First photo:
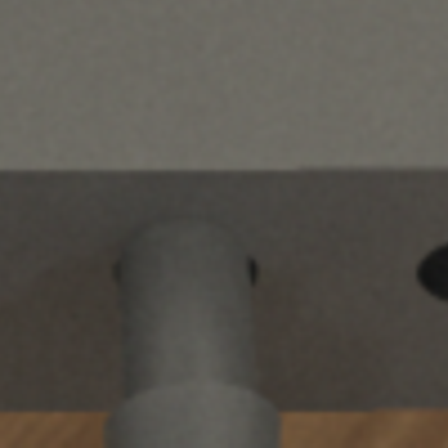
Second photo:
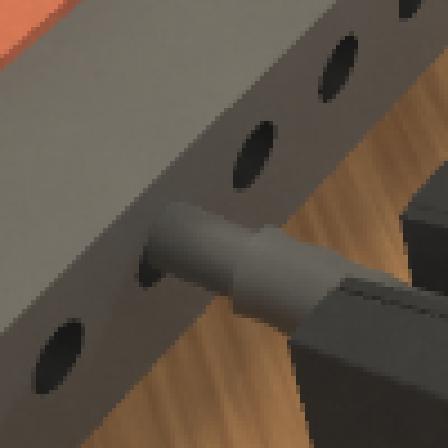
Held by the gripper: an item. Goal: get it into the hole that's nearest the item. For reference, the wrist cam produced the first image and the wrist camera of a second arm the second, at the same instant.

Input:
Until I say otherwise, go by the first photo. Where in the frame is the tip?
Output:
x=183, y=253
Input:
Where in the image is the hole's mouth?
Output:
x=185, y=273
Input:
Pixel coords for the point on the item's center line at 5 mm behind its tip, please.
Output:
x=187, y=341
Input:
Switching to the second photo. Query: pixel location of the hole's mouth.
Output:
x=161, y=251
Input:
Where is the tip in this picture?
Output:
x=164, y=233
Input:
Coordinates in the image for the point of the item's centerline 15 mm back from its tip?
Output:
x=304, y=291
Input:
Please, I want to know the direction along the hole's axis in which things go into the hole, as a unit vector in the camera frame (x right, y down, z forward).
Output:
[-0.84, -0.42, 0.33]
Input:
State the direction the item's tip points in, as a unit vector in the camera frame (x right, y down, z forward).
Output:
[-0.87, -0.35, 0.34]
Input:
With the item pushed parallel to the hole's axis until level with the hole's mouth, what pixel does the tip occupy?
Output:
x=160, y=231
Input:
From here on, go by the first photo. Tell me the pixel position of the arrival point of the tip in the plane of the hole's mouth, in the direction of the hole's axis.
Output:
x=183, y=246
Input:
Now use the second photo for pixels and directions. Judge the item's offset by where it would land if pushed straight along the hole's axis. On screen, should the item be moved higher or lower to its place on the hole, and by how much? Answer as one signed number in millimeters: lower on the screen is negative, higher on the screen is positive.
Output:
-1.7 mm
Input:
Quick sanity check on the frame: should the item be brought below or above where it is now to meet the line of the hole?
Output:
Below
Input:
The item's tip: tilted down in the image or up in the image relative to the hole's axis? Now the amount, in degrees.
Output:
down, 4°
